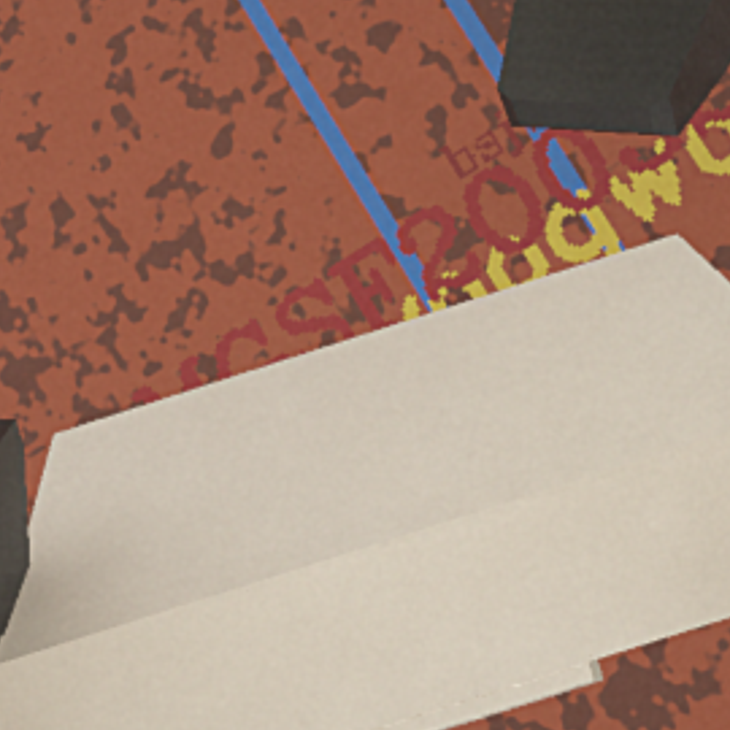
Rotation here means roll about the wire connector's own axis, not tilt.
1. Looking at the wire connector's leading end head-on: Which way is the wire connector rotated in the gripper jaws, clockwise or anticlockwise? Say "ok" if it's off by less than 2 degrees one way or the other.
Clockwise

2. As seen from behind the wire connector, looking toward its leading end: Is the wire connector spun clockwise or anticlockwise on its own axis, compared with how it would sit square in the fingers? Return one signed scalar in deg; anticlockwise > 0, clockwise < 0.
17.7

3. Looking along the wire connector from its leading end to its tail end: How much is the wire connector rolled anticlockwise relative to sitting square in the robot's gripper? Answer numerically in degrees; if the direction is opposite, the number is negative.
-17.7
